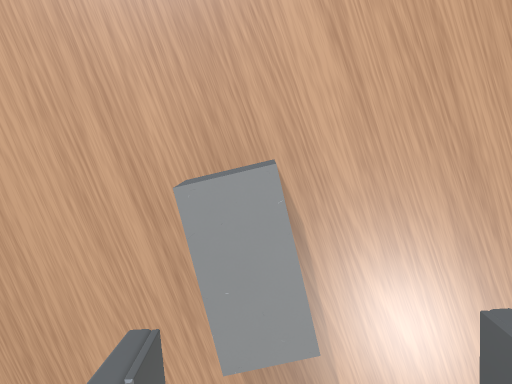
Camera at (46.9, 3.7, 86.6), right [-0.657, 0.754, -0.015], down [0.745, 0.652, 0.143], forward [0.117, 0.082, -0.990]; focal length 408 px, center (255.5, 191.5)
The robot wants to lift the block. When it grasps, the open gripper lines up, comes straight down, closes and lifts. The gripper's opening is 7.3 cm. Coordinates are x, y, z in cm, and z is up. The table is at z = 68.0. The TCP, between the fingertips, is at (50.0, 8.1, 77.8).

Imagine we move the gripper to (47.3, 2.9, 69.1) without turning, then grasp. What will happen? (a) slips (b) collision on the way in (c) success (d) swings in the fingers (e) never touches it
e

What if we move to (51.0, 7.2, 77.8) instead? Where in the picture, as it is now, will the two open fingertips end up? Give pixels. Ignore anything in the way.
(109, 374) and (420, 357)

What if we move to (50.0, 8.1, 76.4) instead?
(176, 339) and (451, 323)

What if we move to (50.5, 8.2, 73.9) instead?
(184, 315) and (407, 302)

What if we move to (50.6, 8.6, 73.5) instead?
(194, 319) and (410, 307)

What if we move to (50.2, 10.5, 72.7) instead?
(244, 333) and (446, 322)

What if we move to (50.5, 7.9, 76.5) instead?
(157, 350) and (432, 335)
